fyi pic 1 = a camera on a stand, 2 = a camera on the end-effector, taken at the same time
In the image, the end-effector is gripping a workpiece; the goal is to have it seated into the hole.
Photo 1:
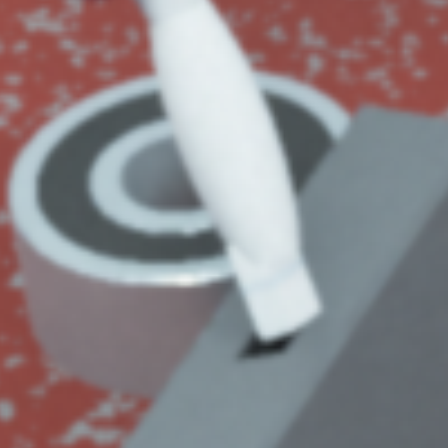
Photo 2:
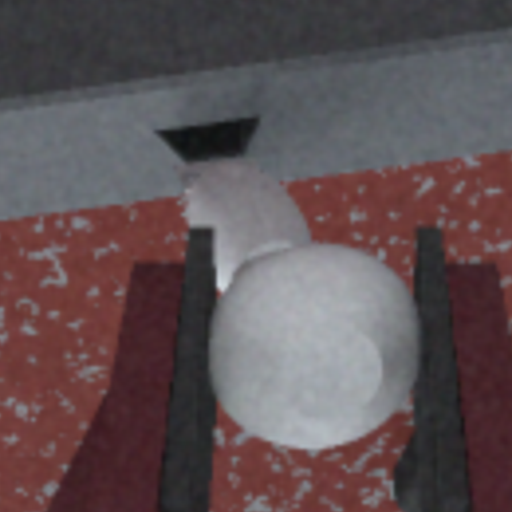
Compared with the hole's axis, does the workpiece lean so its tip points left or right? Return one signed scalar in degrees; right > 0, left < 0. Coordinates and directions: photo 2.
-9
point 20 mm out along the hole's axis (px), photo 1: (254, 184)
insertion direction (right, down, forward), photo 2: [-0.04, -0.44, 0.89]
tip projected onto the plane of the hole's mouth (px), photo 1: (298, 337)
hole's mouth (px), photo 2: (211, 141)
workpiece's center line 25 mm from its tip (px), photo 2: (252, 240)
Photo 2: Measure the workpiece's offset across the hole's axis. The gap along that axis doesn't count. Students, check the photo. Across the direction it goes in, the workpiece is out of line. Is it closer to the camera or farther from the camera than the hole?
Farther
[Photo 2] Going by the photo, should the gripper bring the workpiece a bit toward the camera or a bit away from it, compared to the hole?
A bit toward the camera, 3 mm.
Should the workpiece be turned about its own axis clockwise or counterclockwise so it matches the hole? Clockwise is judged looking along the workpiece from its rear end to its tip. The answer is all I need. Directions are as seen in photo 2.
counterclockwise
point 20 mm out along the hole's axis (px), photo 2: (207, 266)
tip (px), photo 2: (213, 174)
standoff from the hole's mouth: 2 mm
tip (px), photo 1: (296, 321)
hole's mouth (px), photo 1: (276, 332)
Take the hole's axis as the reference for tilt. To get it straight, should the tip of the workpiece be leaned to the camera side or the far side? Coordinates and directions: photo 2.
Lean it 24° to the camera side.
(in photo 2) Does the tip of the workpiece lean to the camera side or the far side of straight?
It leans to the far side, by 24°.
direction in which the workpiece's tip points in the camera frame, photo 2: [-0.21, -0.04, 0.98]
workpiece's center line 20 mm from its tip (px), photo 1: (232, 152)
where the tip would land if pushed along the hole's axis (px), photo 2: (213, 162)
